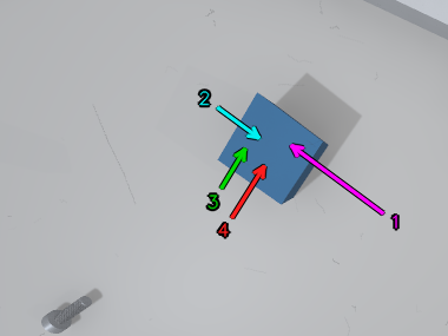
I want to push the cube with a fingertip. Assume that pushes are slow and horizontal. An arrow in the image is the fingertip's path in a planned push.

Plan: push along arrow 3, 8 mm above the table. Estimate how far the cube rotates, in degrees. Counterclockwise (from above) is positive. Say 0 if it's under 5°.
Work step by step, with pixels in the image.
The push goes from (221, 187) to (244, 149).
In the image, it goes mostly up.
The center of mass is at (277, 151). Projected to the push's height, it's at (282, 152).
The push's line passes left of the center of mass.
Pushing up, left of the center of mass, turns it clockwise.
Answer: -26
